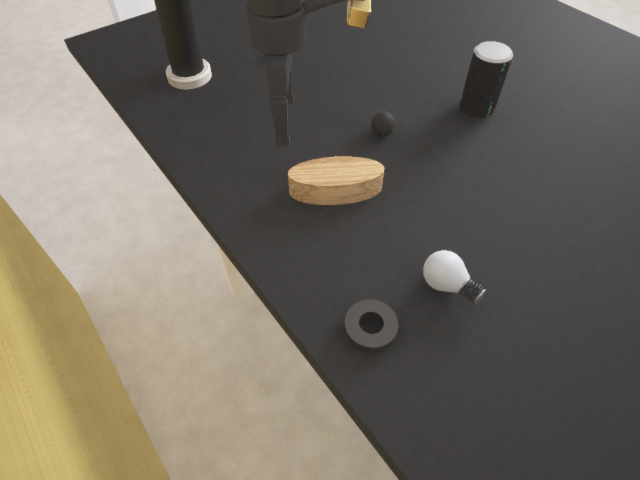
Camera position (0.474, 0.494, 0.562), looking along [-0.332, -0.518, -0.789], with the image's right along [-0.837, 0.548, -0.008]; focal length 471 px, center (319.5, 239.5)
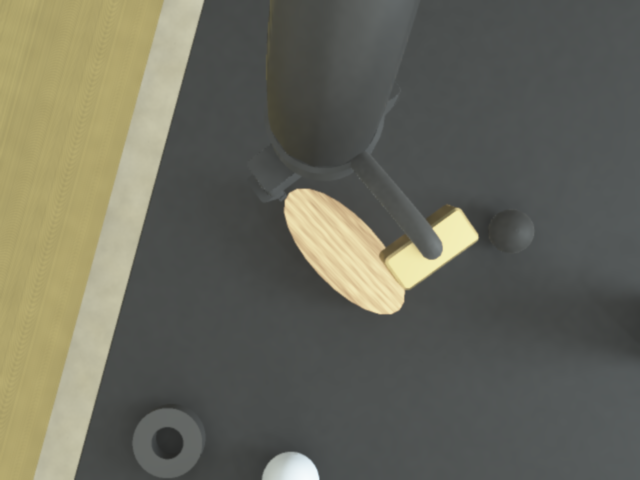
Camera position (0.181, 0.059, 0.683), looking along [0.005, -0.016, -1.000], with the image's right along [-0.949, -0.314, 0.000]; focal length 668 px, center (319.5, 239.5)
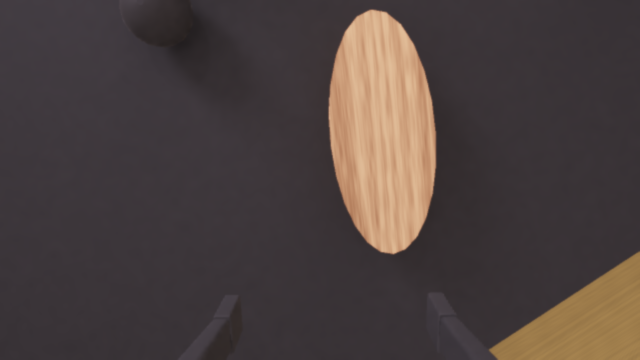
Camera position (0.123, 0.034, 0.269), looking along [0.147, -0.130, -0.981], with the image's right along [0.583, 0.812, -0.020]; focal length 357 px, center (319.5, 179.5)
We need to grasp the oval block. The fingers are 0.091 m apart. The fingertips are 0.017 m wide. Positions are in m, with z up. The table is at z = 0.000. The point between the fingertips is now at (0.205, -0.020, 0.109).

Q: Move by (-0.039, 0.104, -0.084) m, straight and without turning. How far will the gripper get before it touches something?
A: About 0.109 m

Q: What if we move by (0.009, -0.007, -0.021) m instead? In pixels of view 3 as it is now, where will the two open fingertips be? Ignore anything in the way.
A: (250, 309) and (413, 308)
